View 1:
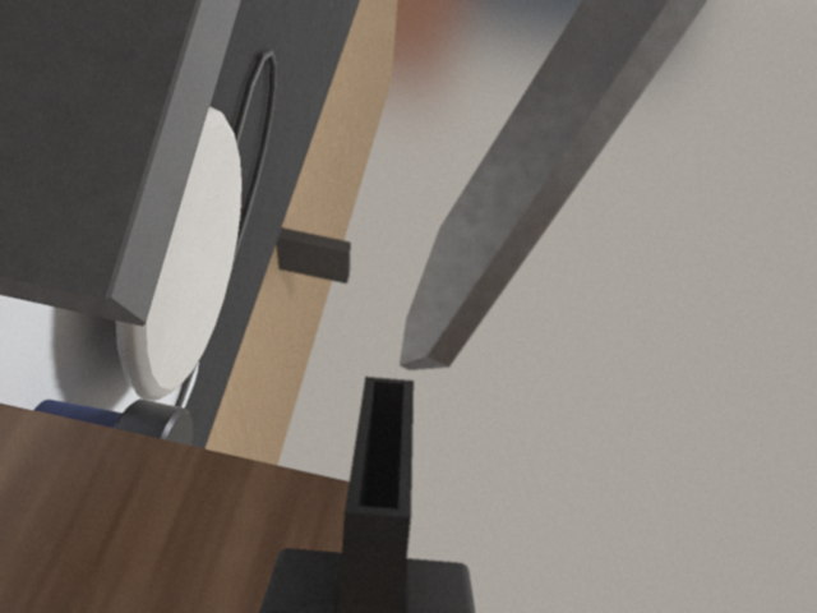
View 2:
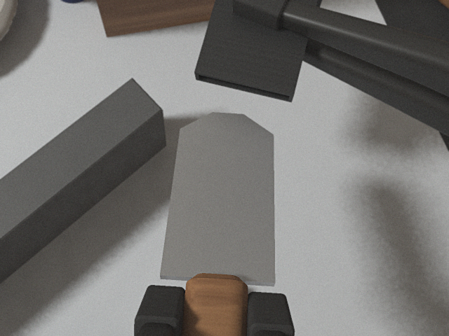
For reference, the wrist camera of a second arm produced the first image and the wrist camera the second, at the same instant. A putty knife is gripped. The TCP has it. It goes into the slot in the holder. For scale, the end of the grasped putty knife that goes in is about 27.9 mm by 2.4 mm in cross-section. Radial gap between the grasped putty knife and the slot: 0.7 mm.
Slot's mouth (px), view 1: (384, 435)
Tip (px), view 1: (407, 343)
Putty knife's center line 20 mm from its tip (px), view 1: (504, 197)
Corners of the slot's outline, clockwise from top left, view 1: (374, 380), (404, 383), (398, 509), (358, 506)
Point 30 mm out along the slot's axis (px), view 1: (407, 167)
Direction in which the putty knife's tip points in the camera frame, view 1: [-0.47, 0.74, 0.48]
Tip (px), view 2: (227, 114)
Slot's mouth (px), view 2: (243, 87)
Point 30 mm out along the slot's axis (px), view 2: (219, 177)
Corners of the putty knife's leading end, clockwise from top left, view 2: (212, 112), (243, 113), (243, 116), (212, 114)
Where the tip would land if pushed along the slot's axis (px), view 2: (236, 83)
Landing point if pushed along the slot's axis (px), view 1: (399, 427)

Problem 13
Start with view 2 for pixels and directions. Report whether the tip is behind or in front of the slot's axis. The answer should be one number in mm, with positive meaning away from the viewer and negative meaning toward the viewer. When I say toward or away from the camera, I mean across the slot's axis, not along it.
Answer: -1.4

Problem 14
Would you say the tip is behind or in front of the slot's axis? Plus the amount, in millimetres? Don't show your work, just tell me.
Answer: 1.4 mm in front

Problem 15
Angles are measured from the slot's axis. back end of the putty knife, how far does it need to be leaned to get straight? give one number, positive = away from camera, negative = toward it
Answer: +25.3°

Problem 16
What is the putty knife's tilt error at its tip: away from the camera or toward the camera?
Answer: The tip is off by 25.3° away from the camera.

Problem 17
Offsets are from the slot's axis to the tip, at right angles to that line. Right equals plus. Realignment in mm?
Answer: 2.5 mm

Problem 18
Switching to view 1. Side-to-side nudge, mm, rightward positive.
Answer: -1.6 mm

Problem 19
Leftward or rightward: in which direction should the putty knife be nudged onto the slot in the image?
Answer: Leftward

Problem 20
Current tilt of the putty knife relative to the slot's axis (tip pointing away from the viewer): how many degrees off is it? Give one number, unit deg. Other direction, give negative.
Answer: 12.0

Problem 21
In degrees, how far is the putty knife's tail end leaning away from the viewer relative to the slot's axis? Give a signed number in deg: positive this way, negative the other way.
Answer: -12.0
